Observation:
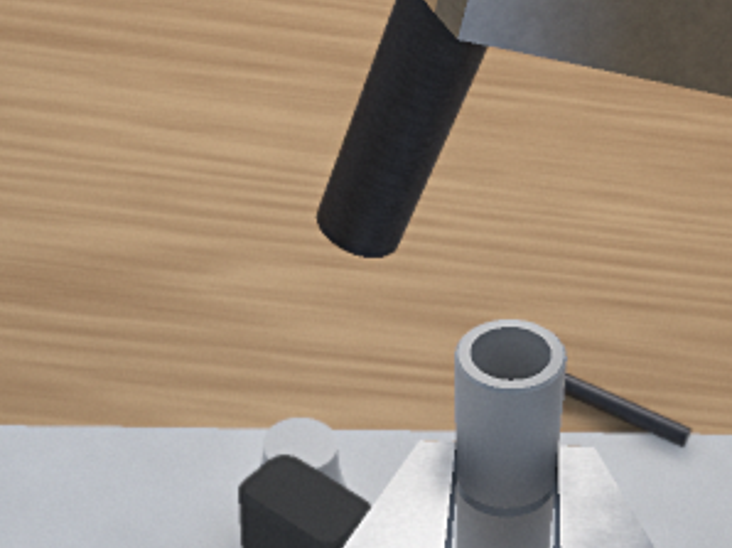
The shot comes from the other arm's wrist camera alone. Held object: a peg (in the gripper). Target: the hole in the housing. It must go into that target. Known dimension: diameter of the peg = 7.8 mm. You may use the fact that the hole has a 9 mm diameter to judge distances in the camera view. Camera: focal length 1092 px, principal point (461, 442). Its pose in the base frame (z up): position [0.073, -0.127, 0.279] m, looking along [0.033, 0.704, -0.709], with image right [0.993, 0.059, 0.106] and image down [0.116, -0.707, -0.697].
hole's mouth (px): (510, 352)
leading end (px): (358, 227)
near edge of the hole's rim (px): (513, 380)
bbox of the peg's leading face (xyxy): [316, 198, 399, 258]
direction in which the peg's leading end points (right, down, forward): [-0.37, 0.62, 0.69]
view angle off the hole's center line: 49°
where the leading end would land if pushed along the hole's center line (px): (373, 411)

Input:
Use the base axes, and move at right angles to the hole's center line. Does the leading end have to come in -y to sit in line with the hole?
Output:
no

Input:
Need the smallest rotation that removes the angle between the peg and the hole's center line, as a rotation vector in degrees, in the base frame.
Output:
[-1, -22, 0]

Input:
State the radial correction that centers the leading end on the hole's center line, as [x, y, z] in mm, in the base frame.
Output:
[14.0, 10.1, 1.6]

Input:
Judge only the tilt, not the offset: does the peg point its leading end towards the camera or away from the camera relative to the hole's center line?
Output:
away

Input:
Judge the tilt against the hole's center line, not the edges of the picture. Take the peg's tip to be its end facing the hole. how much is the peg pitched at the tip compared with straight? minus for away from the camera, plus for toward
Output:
-3°

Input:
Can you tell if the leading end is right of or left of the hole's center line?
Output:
left

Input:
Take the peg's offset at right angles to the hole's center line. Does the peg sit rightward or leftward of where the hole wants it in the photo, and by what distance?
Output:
Leftward, 14.8 mm

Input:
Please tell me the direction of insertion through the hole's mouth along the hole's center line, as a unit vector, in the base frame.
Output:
[0.11, 0.01, -0.99]

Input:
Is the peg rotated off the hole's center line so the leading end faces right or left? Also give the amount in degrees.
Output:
left, 22°

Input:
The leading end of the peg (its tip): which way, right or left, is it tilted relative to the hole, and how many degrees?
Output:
Left, 22°

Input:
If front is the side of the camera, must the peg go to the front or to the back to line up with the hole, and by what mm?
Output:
To the back, 8.9 mm.

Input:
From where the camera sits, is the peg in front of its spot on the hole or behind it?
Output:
in front
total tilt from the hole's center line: 22°
